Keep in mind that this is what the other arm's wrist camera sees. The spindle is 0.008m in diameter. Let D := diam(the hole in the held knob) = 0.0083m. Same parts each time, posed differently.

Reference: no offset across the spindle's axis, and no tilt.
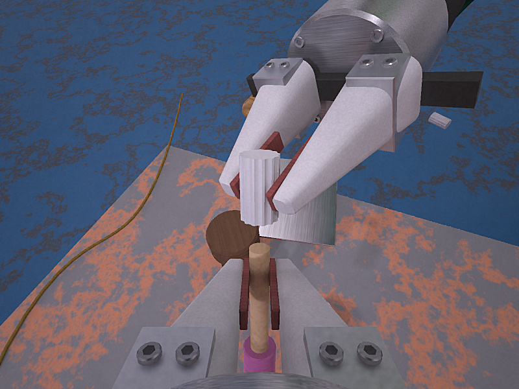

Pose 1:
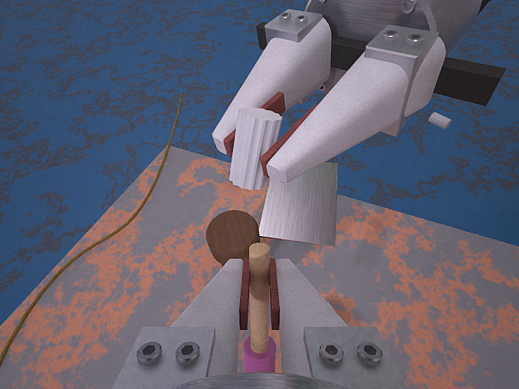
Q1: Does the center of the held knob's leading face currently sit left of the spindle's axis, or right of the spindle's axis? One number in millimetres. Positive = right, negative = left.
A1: -3.8
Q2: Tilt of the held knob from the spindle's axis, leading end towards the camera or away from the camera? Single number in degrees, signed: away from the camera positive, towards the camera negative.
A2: 8
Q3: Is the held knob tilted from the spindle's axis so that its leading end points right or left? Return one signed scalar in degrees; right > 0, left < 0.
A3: -10
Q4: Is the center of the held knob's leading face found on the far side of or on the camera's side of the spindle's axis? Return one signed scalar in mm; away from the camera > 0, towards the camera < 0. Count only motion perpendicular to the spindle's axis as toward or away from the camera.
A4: 1.3
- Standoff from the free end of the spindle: 27.2 mm

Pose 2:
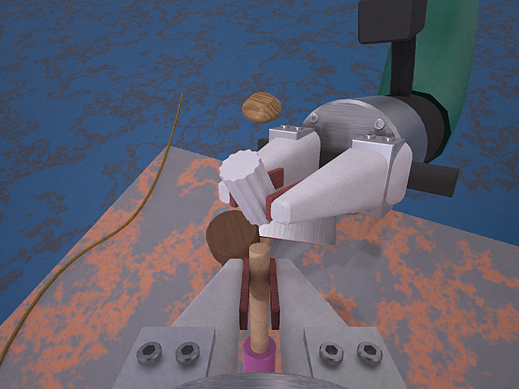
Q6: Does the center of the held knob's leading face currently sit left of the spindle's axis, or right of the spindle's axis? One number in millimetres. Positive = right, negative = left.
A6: 1.5
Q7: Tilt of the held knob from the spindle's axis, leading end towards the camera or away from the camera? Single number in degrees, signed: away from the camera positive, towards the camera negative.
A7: 26
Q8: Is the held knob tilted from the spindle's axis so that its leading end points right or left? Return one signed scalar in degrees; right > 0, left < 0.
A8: 19
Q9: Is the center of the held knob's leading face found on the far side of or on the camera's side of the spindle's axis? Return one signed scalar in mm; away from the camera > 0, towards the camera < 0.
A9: 1.6
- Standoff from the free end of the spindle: 15.3 mm

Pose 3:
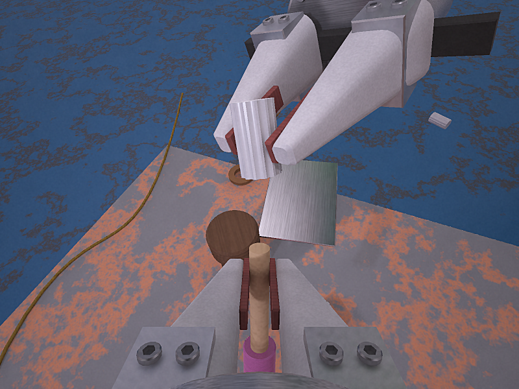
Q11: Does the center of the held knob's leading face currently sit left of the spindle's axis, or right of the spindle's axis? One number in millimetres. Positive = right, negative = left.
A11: 0.7
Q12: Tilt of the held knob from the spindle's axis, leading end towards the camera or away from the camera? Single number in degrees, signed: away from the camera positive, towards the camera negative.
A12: -3
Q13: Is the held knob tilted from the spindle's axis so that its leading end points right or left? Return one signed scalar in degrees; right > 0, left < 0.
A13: 8
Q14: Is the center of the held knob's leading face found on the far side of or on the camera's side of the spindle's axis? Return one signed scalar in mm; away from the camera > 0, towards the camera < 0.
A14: -1.8
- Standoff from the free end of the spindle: 30.7 mm

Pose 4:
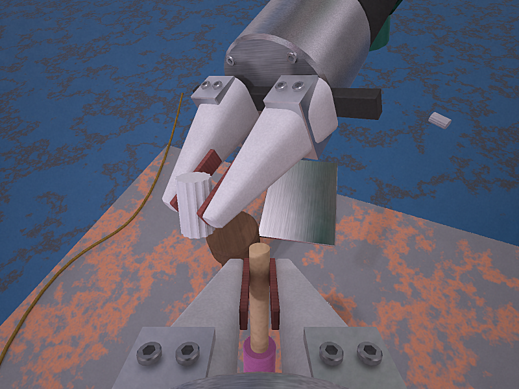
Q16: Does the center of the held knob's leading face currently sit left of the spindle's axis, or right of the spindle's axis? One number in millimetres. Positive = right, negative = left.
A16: -24.1
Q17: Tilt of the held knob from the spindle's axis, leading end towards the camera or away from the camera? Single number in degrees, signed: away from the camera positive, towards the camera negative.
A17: 0
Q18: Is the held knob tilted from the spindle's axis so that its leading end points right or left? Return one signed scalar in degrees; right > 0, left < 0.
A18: 0
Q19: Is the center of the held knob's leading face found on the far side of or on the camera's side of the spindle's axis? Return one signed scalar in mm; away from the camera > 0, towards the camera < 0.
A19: 15.7
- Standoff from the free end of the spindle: 0.8 mm

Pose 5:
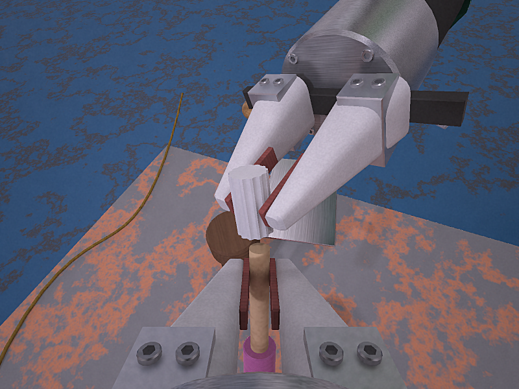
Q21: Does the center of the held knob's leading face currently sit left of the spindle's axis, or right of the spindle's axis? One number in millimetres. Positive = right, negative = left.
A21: -1.3
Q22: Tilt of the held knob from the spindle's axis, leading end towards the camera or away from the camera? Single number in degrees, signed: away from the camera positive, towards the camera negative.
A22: 3
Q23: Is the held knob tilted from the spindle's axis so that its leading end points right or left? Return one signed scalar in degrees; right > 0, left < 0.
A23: 7
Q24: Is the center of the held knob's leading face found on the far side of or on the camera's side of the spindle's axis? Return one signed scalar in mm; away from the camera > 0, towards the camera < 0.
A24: 1.8
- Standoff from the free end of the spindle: 7.1 mm

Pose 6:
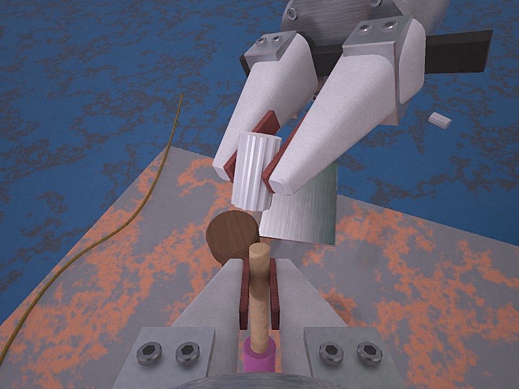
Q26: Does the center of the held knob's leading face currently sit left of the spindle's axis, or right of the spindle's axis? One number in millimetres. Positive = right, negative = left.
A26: -3.0
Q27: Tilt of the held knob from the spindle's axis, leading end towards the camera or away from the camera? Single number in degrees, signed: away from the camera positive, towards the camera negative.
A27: -5
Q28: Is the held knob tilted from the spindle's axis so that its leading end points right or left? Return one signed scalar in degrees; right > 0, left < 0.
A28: -8
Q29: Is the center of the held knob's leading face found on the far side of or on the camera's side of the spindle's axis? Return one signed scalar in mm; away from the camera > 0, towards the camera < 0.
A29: -3.6
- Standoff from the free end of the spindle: 20.2 mm

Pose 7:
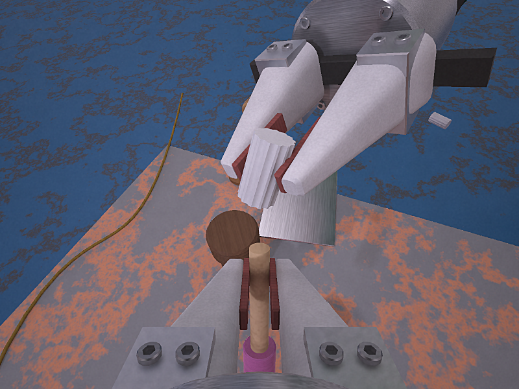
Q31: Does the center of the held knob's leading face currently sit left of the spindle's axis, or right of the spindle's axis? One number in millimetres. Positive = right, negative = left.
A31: -1.1
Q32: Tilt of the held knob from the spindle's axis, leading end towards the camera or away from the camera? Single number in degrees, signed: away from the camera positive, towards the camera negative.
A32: 10
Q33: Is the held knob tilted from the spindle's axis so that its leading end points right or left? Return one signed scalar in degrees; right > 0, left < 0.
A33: -15
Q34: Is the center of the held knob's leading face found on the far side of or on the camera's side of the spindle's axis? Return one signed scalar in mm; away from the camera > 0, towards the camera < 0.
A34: 1.2
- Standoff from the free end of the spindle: 20.7 mm
